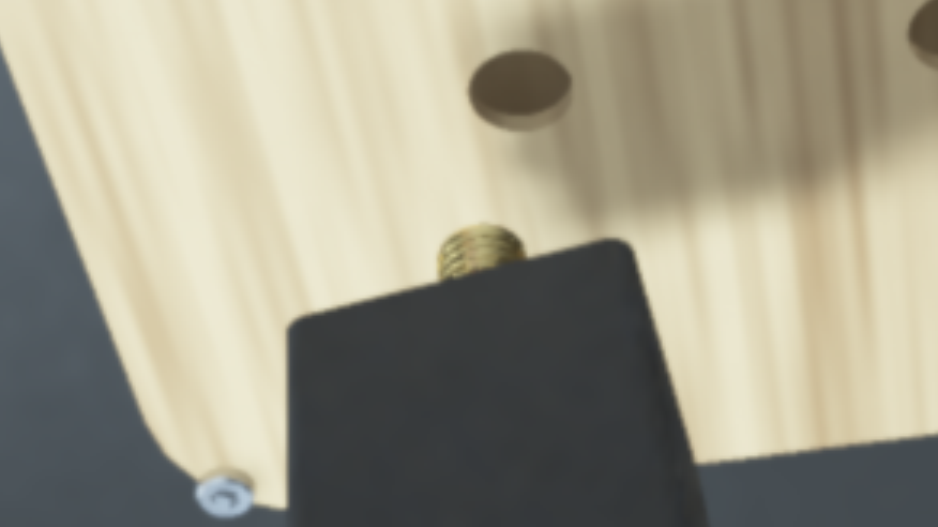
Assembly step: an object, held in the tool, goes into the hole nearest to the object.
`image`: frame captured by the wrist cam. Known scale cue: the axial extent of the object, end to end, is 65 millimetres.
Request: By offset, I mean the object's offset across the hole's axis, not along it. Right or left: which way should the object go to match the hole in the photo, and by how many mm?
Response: Right, 3.7 mm
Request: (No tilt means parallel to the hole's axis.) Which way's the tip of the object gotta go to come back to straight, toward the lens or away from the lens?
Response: Toward
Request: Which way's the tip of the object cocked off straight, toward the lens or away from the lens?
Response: Away
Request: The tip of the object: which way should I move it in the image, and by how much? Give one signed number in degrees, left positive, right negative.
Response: -4.2°
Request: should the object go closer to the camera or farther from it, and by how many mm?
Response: closer to the camera, 9.7 mm
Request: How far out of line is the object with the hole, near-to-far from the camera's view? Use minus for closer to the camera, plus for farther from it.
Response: +9.7 mm
